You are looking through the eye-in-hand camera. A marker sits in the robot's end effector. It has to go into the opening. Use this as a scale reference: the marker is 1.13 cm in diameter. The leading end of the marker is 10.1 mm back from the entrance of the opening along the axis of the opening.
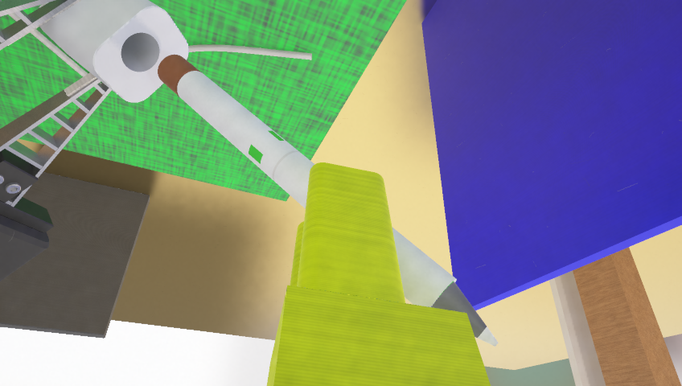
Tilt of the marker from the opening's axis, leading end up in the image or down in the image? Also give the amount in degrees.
Up, 4 degrees
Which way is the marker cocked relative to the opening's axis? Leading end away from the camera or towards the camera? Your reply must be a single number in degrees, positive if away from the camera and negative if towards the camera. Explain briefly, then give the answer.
If it were straight, the marker would be seen about 39° from end-on
It's seen about 39° from end-on
Its tail end leans 39 - 39 = 0°
So: 0
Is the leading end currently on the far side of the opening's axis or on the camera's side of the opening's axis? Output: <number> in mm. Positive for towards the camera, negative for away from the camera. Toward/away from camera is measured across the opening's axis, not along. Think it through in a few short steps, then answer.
Leading end at (171, 68), opening at (141, 52)
Gap along the axis ≈ 10.1 mm
Pushed straight in, it lands at (155, 57)
Its miss has a component of 14.4 px away from the camera
Scale that way ≈ 2.6 px/mm
Offset = 14.4 / 2.6 = 5.5 mm
So: -5.5
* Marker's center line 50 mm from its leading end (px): (258, 142)
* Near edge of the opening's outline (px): (124, 41)
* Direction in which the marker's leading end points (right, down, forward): [-0.70, -0.58, 0.41]
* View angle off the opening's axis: 36 degrees
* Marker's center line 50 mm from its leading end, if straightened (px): (266, 134)
